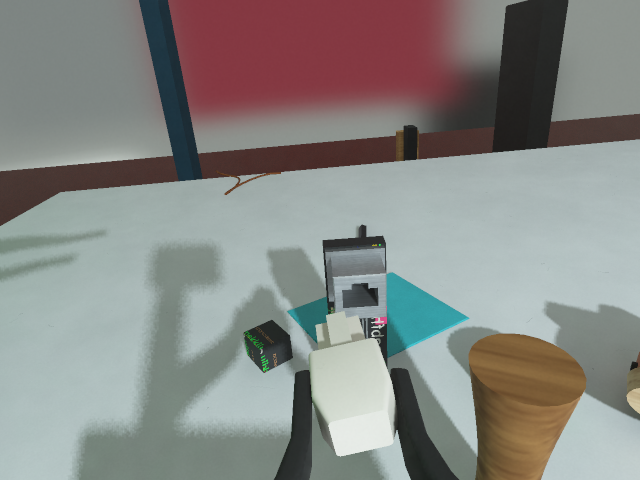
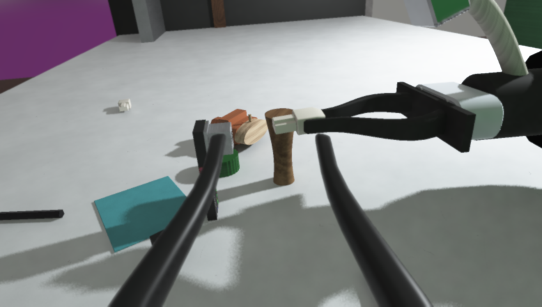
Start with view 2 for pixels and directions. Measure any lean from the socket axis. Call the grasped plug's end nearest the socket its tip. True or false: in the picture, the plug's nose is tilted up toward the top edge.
False

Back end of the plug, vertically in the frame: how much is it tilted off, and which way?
4°, up

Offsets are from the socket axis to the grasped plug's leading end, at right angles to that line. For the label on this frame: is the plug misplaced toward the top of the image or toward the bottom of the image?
Top

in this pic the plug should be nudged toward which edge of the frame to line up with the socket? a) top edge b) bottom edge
b

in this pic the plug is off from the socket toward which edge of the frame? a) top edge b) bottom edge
a

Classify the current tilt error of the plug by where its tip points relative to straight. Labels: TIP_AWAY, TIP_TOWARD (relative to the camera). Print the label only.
TIP_TOWARD

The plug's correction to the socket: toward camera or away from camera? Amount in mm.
Away from camera, 11 mm.
